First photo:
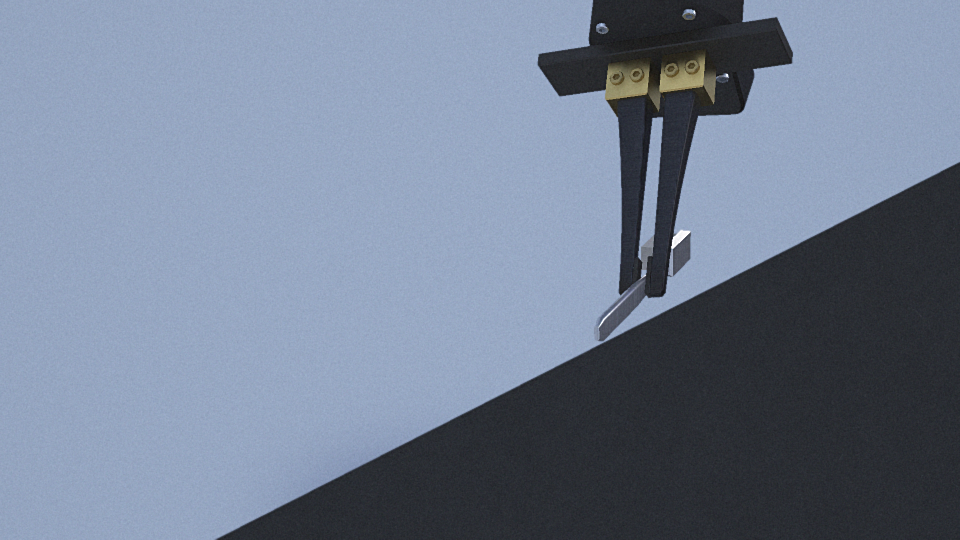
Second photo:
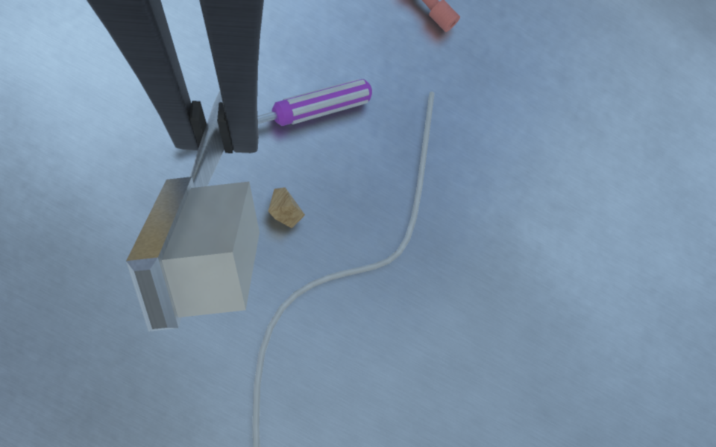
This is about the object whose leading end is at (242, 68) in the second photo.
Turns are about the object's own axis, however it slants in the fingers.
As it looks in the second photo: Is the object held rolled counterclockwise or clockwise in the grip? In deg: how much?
10 degrees counterclockwise
